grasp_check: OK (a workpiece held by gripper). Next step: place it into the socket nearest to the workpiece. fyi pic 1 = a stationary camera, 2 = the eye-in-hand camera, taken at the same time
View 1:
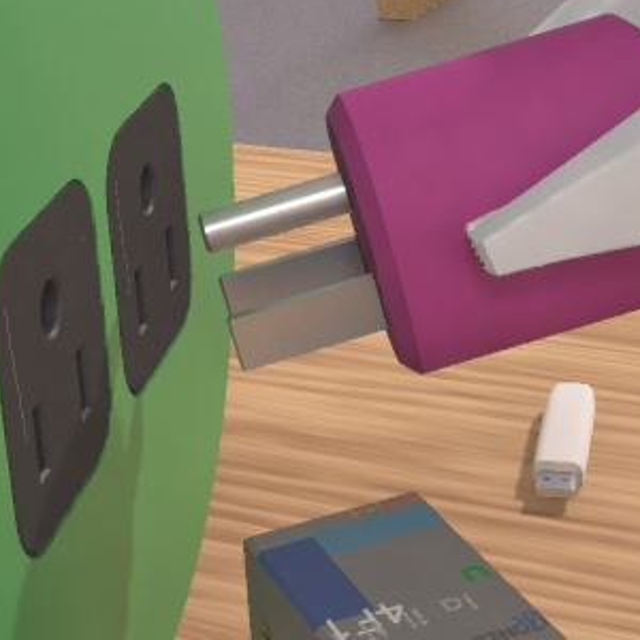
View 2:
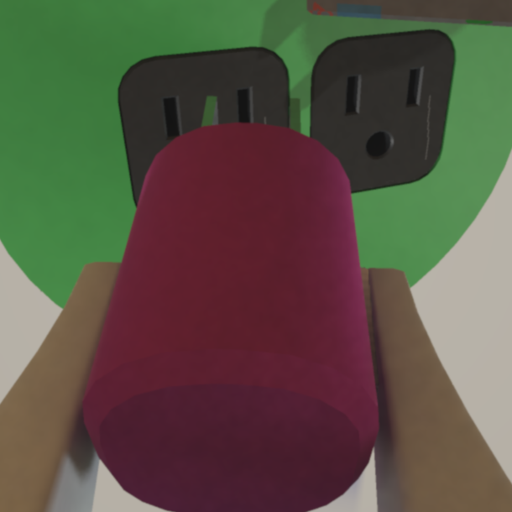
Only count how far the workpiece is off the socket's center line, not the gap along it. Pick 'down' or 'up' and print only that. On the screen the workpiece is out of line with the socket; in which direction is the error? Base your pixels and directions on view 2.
up

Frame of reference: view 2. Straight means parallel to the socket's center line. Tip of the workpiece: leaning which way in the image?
Right

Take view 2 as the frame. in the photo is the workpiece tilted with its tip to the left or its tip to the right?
right

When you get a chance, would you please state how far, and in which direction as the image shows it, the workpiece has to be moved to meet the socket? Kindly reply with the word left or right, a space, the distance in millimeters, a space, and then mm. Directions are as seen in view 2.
left 5.4 mm

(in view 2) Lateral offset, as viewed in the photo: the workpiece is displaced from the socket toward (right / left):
Right

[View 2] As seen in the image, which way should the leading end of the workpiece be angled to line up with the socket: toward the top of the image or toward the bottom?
bottom

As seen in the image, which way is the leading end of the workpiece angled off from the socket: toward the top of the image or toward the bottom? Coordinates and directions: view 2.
top
